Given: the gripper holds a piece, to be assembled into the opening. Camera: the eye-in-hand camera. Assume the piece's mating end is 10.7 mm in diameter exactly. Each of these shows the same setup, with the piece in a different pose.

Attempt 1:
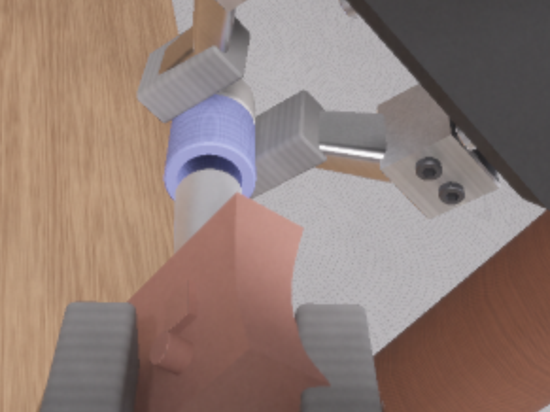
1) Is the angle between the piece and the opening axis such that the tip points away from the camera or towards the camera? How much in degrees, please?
Towards, 3 degrees
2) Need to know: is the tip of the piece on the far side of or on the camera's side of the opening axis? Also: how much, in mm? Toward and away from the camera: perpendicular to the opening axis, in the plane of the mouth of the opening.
Camera's side, 12.9 mm
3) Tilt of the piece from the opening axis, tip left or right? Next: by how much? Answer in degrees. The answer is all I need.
Left, 4 degrees
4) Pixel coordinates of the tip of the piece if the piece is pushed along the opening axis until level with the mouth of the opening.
(213, 123)

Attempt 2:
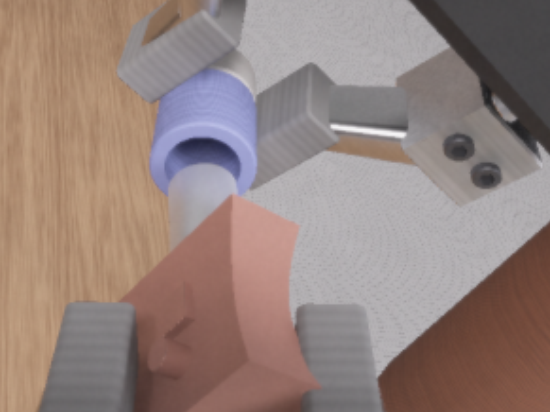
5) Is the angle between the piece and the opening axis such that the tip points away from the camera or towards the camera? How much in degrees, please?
Towards, 7 degrees
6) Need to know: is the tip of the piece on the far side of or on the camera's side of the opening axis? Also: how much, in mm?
Far side, 1.7 mm
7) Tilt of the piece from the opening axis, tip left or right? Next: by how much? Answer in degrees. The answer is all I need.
Left, 6 degrees
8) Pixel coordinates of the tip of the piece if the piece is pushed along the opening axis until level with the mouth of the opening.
(203, 176)

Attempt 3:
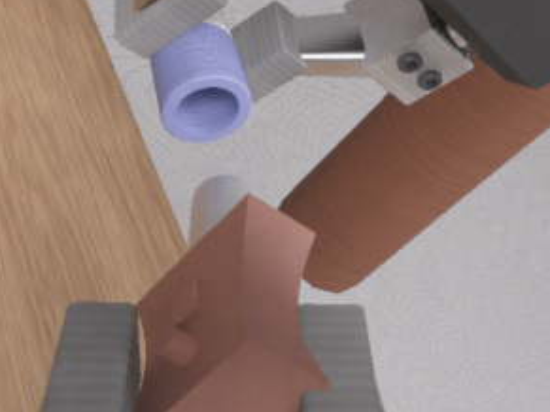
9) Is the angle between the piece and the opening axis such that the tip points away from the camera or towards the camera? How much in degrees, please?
Away, 12 degrees
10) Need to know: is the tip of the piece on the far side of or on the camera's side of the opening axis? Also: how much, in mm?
Camera's side, 3.3 mm
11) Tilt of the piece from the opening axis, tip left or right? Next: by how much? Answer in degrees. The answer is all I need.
Right, 11 degrees
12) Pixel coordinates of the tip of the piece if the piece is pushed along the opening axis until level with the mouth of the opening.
(200, 100)

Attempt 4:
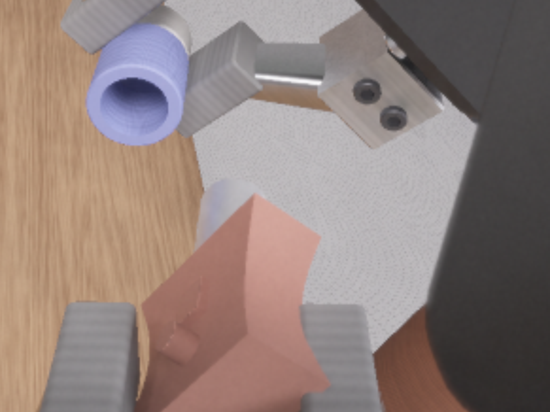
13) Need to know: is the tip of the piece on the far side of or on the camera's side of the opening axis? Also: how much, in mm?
Far side, 3.9 mm
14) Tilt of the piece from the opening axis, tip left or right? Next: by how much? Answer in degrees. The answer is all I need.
Right, 2 degrees
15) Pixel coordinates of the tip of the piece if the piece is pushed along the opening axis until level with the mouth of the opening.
(235, 137)

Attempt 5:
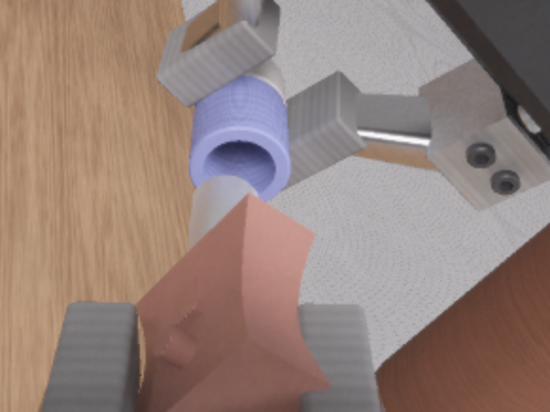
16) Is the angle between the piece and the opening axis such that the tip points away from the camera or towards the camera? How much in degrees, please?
0 degrees
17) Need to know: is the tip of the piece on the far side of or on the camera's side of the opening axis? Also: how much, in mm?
Far side, 0.2 mm
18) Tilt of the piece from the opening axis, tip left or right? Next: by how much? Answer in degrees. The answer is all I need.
0 degrees
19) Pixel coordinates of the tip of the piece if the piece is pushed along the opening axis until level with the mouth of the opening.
(226, 170)

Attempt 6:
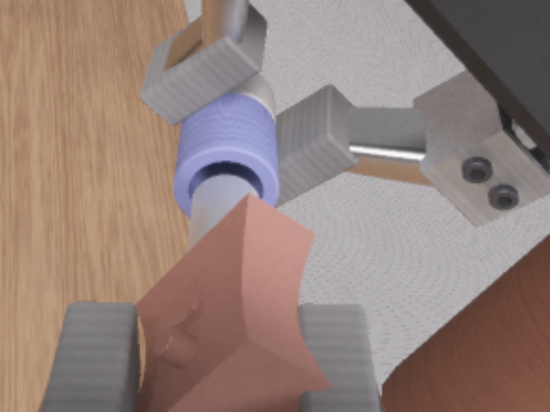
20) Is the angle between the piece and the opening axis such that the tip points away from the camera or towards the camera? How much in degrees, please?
0 degrees
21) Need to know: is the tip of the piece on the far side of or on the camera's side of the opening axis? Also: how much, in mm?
0.0 mm
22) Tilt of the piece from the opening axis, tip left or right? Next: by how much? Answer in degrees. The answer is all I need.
0 degrees
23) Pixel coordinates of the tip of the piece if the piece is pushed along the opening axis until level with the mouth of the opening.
(226, 191)

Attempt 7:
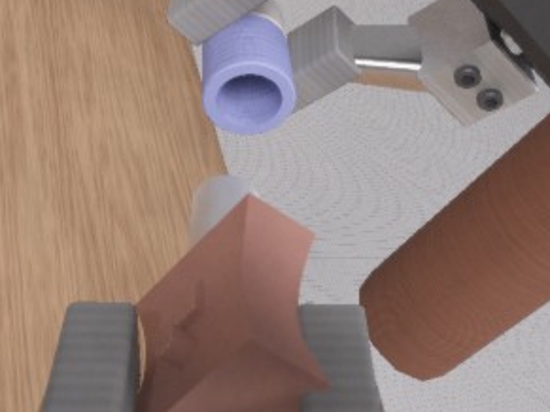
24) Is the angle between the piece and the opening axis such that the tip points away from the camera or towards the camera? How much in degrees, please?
Away, 5 degrees
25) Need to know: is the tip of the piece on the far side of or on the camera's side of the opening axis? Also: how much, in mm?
Far side, 1.5 mm
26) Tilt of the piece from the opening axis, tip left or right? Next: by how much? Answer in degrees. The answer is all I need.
Right, 3 degrees
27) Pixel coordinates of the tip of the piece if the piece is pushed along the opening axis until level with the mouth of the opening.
(222, 108)

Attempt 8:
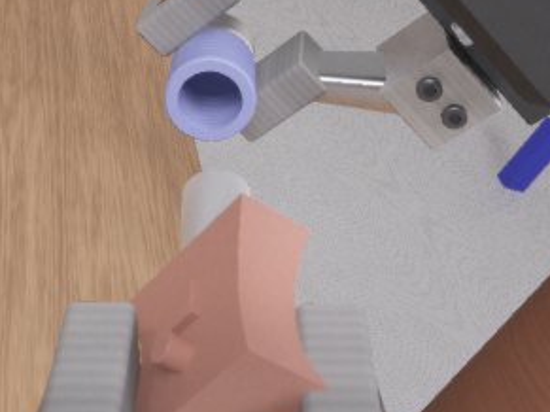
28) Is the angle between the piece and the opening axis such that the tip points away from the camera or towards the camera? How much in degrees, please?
Towards, 12 degrees
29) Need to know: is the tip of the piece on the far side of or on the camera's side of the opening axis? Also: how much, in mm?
Far side, 3.7 mm
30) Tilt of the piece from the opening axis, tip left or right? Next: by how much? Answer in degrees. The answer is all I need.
Left, 3 degrees
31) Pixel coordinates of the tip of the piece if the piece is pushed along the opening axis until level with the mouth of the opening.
(221, 119)
